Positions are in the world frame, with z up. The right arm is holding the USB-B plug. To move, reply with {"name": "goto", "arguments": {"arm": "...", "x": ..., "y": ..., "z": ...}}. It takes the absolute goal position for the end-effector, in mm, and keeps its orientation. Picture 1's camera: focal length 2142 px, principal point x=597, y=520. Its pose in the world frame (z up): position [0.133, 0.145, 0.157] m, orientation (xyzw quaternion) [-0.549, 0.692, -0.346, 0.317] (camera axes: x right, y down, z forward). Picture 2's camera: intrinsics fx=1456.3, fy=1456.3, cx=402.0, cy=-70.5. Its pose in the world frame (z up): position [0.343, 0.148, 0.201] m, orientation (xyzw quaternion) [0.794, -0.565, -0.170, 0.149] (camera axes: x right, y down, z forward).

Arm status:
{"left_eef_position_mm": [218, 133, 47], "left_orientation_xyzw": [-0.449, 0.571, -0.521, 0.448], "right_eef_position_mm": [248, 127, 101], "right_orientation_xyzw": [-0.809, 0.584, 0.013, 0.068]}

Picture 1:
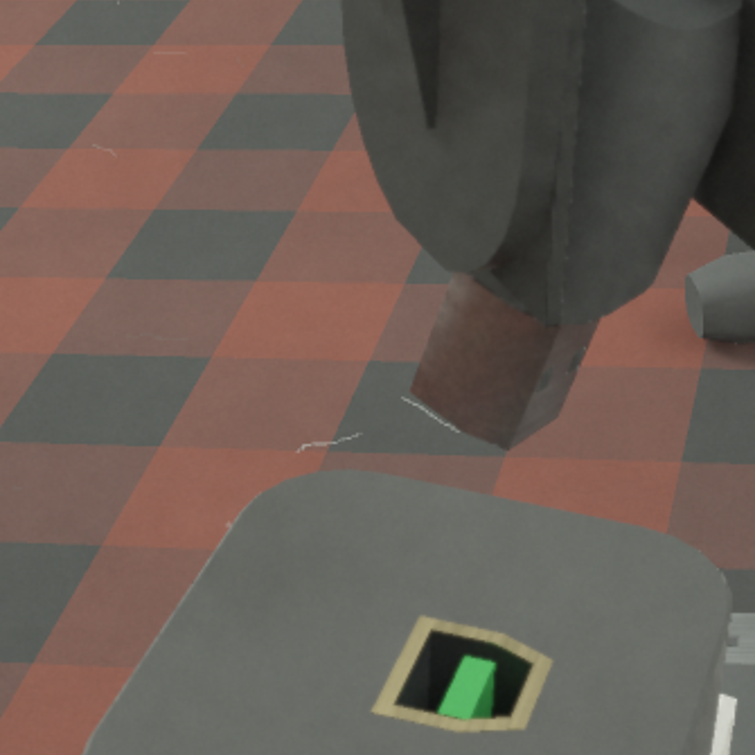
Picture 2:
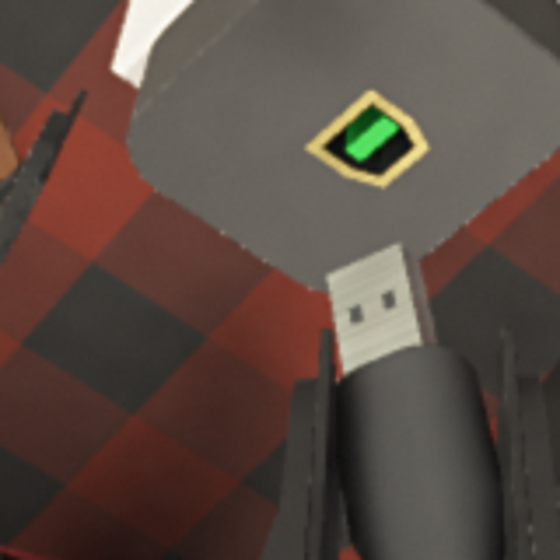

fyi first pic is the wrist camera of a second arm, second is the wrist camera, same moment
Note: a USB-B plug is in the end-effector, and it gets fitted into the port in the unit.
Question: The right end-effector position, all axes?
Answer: [248, 127, 101]

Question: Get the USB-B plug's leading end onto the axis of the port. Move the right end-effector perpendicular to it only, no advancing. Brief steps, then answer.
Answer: Now at [248, 127, 101]
Move by [-2, 1, 0]
x: 248 - 2 = 246
y: 127 + 1 = 128
z: 101 + 0 = 101
=> {"name": "goto", "arguments": {"arm": "right", "x": 246, "y": 128, "z": 101}}
